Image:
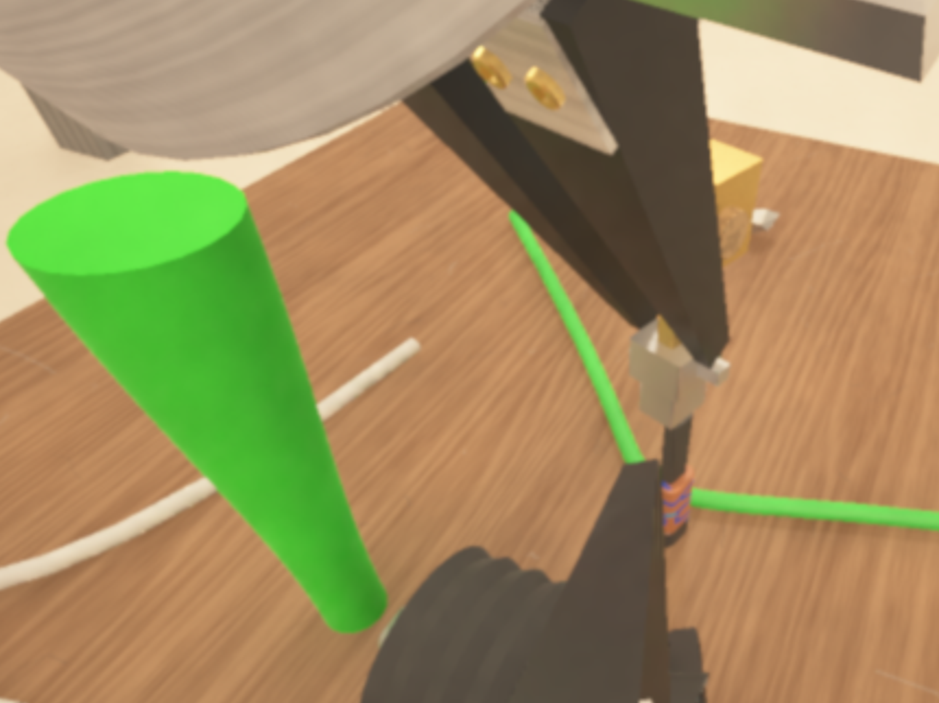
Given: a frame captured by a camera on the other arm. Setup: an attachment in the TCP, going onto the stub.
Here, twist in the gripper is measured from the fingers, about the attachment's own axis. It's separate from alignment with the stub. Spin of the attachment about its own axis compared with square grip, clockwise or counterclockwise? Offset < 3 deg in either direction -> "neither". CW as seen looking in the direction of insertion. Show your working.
Across its leading end, its midline runs from (655, 396) to (688, 416)
Square in the fingers, that would run from (655, 396) to (688, 416)
So it's rolled about 0°
So: neither
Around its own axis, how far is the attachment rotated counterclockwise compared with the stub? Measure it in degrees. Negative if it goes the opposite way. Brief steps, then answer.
Across its leading end, its midline runs from (655, 396) to (688, 416)
Matched to the stub, that would run from (655, 396) to (688, 416)
So it's rolled about 0°
So: 0
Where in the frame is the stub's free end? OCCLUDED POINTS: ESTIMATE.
(678, 417)
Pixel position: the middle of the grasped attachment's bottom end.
(671, 406)
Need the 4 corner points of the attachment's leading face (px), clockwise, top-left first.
(637, 410), (672, 383), (705, 402), (670, 430)
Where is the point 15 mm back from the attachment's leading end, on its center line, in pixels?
(675, 363)
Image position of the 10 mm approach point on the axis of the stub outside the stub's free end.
(681, 390)
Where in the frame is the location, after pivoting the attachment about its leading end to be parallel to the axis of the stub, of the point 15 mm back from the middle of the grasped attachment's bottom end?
(675, 363)
